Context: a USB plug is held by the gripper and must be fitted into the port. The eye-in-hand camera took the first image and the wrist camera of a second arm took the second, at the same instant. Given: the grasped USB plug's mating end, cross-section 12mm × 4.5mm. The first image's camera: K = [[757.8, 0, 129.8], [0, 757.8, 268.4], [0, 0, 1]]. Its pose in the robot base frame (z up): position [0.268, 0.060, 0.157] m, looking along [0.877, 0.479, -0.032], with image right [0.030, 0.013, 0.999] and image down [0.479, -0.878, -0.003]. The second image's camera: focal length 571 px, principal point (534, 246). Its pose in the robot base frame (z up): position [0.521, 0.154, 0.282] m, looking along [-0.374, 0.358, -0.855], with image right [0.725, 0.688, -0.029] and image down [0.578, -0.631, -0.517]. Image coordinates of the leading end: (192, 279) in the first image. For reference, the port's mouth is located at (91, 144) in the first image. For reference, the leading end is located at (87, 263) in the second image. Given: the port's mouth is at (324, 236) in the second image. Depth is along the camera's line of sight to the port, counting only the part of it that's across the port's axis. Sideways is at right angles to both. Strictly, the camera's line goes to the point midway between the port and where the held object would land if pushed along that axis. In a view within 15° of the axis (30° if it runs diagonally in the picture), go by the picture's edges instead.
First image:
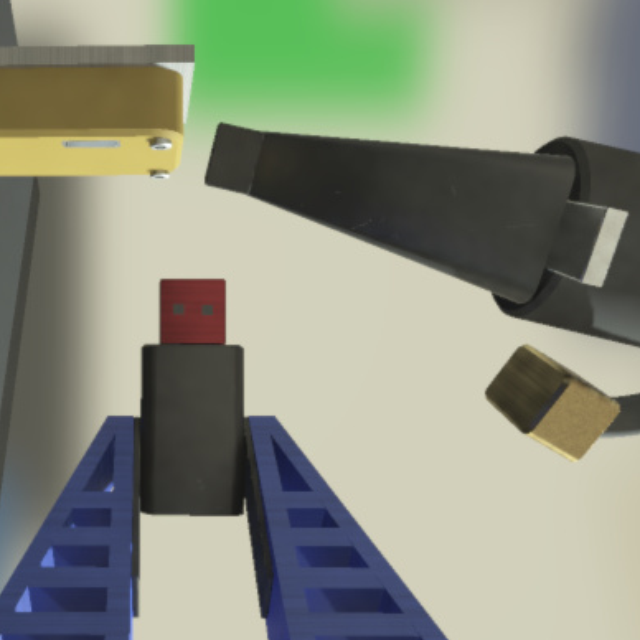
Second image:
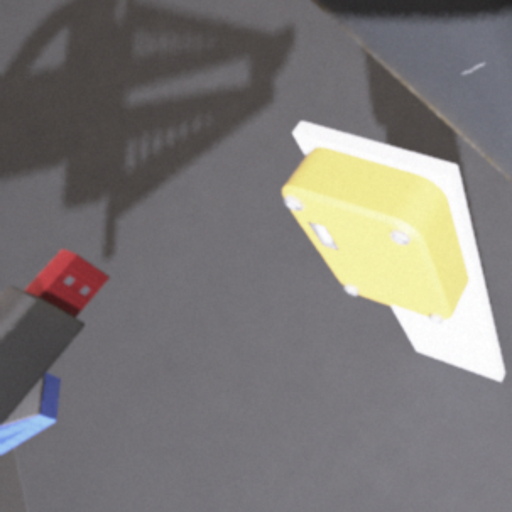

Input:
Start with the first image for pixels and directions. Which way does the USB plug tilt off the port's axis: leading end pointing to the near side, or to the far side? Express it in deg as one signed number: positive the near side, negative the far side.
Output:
-1
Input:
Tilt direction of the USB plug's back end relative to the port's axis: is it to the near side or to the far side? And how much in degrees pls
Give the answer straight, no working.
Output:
1 deg to the near side
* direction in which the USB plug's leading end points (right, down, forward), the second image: [0.36, -0.81, 0.46]
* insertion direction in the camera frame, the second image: [0.35, -0.81, 0.48]
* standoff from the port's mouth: 35.6 mm
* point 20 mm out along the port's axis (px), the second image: (286, 294)
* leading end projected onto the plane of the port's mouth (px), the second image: (181, 156)
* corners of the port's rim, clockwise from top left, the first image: (64, 141), (116, 141), (117, 146), (66, 146)
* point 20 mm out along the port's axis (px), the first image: (91, 226)
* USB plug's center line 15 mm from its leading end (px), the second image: (40, 316)
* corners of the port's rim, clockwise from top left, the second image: (309, 222), (323, 227), (337, 249), (324, 244)
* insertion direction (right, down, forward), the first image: [0.00, -1.00, 0.10]
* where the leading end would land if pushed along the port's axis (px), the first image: (190, 93)
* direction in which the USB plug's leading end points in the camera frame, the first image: [0.01, -0.99, 0.11]
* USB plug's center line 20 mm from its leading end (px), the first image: (191, 388)
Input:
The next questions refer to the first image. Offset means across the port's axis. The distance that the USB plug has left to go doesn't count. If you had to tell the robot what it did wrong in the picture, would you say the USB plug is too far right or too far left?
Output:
I'd say it's too far right.
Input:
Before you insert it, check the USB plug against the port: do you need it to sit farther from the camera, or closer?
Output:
Farther
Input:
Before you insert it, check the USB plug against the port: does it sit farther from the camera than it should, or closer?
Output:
Closer
